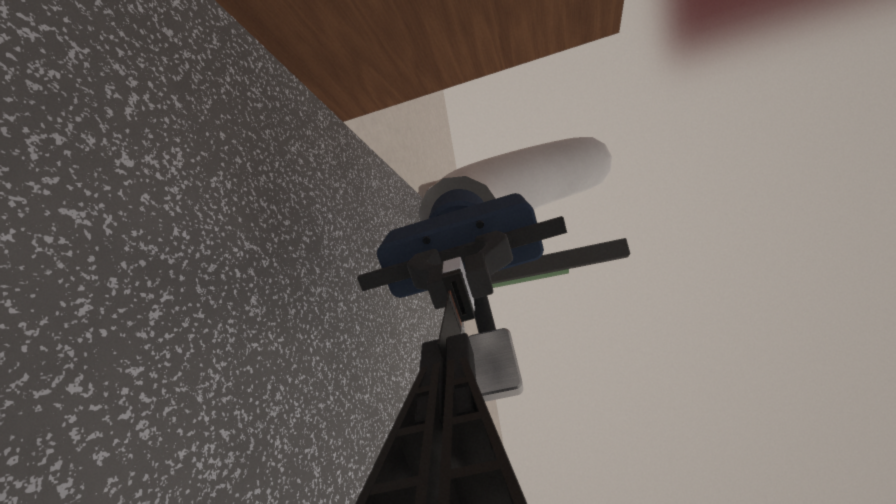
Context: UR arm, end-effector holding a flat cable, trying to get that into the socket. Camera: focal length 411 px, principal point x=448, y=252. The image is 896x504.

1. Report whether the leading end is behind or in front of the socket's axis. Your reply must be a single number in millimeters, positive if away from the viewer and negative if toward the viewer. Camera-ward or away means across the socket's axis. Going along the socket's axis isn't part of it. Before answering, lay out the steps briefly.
Leading end at x=455, y=307, socket at x=458, y=298
Gap along the axis ≈ 8.4 mm
Pushed straight in, it lands at x=455, y=299
Its miss has a component of 0.9 px away from the viewer
Scale that way ≈ 2.09 px/mm
Offset = 0.9 / 2.09 = 0.4 mm
So: 0.4
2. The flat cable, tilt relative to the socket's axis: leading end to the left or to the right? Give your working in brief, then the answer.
Leading end at x=455, y=307
30 mm back along its center line: x=451, y=333
If it were straight, that would be at x=454, y=343
The difference has a component of 3.0 px to the left
At about 2.85 px/mm, that's 3.0 / 2.85 = 1.1 mm
Its back end leans asin(1.1 / 30) = 2° that way, so its leading end points to the right
So: right
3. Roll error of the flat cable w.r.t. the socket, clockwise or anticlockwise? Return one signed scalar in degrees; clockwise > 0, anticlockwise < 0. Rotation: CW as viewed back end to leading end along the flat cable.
-2
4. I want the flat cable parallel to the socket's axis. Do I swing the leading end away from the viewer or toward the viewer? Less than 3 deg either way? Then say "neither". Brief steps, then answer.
If it were straight, the flat cable would be seen about 25° from end-on
It's seen about 18° from end-on
Its back end leans 25 - 18 = 7° toward the viewer, so its leading end points away from the viewer
So: toward
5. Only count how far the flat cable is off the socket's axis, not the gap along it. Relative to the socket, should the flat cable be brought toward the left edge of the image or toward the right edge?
It should be brought toward the right edge.
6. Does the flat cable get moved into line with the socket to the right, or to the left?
right
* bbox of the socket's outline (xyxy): [451, 281, 465, 315]
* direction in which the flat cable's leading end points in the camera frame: [0.06, -0.17, 0.98]
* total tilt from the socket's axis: 7 deg
